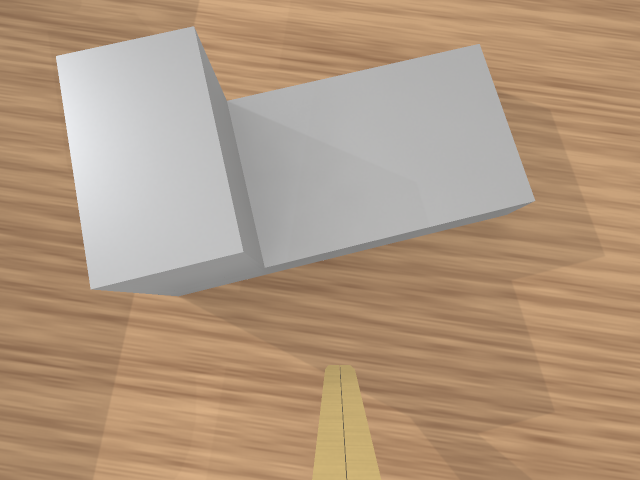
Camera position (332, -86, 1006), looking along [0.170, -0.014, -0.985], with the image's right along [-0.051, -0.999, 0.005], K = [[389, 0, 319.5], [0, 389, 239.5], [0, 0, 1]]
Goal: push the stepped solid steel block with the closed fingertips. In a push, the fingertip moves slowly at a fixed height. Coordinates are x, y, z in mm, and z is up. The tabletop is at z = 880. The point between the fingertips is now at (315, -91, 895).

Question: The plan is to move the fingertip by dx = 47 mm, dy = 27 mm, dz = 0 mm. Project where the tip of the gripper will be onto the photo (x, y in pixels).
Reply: (237, 207)

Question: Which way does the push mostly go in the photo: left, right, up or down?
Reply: up

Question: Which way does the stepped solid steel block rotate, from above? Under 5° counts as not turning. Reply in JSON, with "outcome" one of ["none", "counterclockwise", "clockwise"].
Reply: {"outcome": "clockwise"}

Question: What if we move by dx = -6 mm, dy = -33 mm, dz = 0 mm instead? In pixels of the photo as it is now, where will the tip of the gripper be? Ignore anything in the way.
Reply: (463, 387)

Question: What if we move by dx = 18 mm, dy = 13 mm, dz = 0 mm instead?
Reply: (288, 304)

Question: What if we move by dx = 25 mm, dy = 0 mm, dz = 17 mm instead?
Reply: (337, 272)
